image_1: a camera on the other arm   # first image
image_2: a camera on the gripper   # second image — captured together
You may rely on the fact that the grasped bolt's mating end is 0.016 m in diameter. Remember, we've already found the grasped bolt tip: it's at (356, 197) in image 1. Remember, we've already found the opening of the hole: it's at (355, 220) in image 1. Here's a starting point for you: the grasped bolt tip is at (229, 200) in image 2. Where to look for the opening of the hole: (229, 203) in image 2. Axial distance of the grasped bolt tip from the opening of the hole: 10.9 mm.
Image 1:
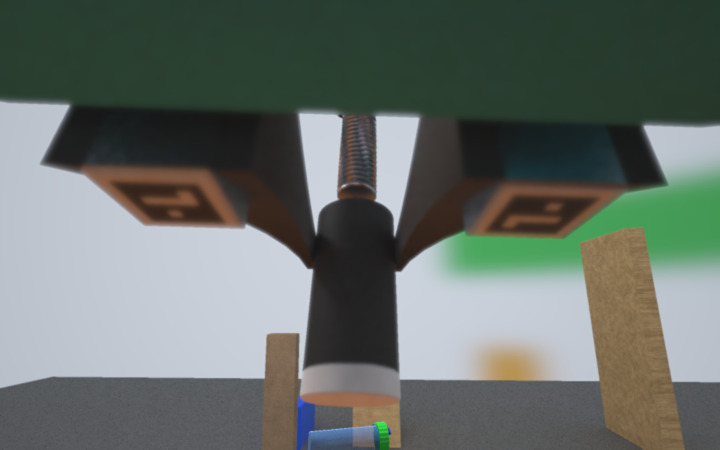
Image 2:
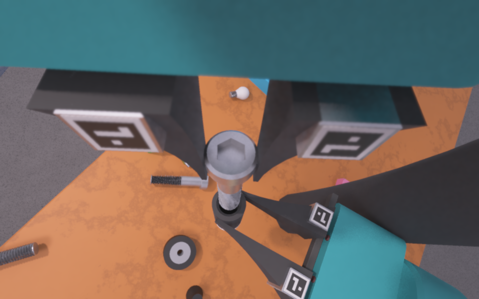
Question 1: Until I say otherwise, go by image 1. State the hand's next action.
It's lined up and straight, so push it straight in.
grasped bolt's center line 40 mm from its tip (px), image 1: (359, 127)
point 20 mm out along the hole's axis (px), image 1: (357, 179)
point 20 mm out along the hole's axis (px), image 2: (229, 197)
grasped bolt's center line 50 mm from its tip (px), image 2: (230, 178)
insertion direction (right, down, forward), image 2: [-0.05, 0.44, 0.90]
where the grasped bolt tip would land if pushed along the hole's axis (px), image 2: (229, 203)
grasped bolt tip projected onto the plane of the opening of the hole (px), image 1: (355, 220)
